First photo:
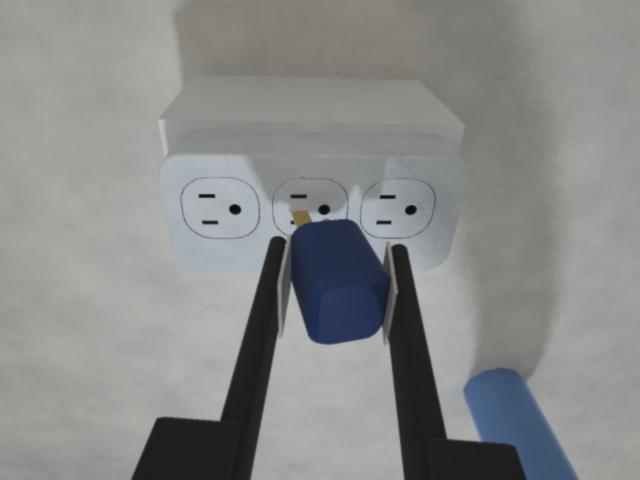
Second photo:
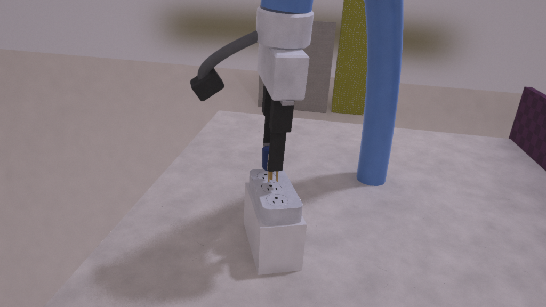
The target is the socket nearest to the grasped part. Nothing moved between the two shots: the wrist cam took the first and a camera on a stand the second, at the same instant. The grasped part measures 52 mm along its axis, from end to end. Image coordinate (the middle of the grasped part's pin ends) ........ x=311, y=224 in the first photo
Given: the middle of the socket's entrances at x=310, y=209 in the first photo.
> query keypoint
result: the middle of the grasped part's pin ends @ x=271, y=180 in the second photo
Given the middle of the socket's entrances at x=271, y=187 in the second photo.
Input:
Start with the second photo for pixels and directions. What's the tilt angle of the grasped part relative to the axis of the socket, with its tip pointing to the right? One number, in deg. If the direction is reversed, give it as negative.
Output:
2.3
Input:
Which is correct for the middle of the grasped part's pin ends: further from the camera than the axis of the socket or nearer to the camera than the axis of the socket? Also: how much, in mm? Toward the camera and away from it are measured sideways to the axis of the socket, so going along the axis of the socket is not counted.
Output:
0.2 mm nearer
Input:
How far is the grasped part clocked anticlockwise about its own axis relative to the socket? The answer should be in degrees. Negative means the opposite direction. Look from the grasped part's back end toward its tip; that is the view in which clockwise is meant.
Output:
0.0
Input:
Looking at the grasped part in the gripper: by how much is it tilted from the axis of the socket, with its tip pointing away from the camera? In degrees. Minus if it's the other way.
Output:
-10.9
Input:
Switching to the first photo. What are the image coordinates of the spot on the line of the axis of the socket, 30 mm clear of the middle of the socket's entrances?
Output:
x=314, y=251
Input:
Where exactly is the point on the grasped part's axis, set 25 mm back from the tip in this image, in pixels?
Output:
x=328, y=261
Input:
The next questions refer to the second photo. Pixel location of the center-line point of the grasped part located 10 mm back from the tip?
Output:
x=272, y=174
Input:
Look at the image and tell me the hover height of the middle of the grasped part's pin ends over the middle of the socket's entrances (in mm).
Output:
11.9
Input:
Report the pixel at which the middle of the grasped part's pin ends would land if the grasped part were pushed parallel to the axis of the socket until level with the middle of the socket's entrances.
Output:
x=271, y=187
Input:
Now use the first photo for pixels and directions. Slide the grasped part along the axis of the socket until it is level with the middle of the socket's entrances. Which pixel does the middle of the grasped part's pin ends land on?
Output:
x=310, y=209
